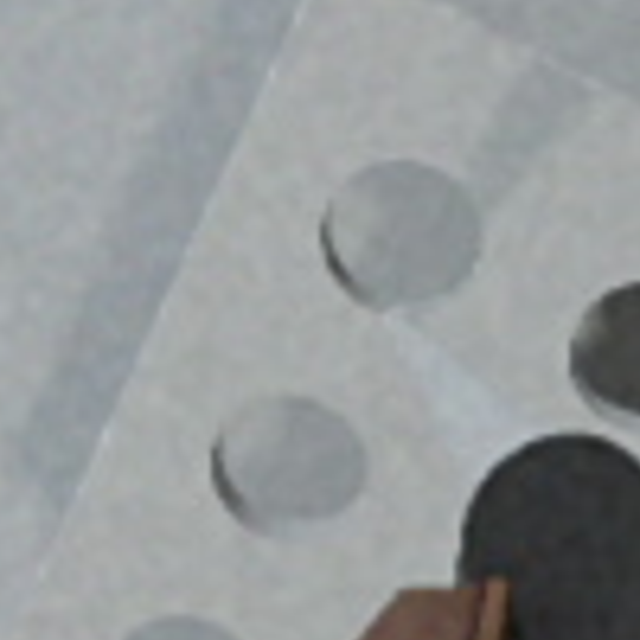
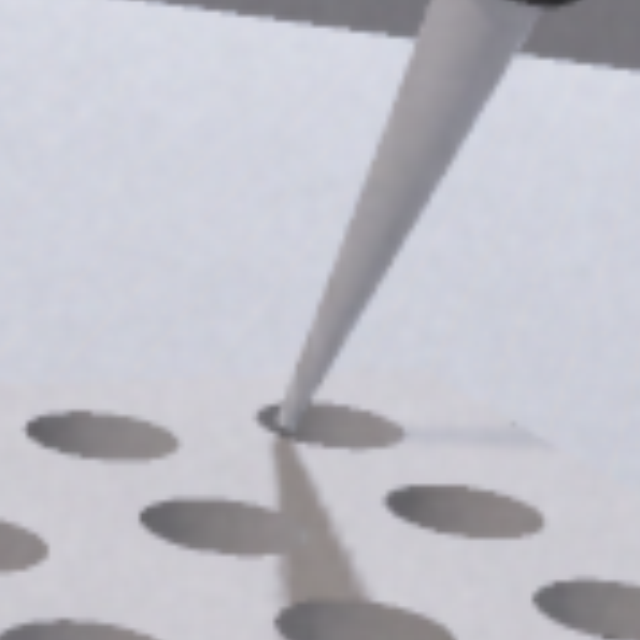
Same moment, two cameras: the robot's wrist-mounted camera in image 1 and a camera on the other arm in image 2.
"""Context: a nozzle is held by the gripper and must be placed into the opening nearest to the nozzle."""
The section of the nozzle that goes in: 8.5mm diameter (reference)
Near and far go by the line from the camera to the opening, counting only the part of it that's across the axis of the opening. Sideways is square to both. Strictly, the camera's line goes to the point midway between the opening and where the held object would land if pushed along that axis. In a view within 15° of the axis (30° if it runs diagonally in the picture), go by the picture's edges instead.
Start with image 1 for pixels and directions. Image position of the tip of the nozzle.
[395, 318]
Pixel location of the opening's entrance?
[402, 239]
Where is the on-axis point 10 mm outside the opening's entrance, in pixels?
[386, 276]
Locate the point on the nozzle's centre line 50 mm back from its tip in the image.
[590, 566]
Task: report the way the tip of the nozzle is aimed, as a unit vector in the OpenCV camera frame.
[-0.34, -0.32, 0.88]
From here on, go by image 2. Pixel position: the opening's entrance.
[330, 425]
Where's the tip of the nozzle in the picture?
[286, 423]
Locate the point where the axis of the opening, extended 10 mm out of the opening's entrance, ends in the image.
[345, 311]
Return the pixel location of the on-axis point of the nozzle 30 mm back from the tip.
[432, 116]
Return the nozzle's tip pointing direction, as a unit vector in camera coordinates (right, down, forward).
[-0.36, 0.84, 0.40]
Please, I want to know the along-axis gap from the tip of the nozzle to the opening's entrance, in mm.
1.1 mm
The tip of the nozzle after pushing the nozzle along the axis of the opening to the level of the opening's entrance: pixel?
[284, 436]
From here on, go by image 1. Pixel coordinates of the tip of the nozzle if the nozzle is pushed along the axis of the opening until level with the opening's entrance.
[397, 313]
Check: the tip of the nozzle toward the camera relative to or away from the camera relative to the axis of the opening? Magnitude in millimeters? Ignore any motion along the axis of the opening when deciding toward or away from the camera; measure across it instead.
Away, 5.7 mm
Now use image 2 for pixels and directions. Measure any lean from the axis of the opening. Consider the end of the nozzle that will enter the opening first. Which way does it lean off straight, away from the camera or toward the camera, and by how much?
Away from the camera, 12°
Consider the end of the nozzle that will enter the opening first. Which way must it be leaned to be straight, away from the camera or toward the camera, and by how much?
Toward the camera, 12°
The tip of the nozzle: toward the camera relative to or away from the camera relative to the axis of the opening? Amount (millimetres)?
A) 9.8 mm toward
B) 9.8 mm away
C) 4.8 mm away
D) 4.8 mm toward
D
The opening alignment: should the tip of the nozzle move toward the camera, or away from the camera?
Away
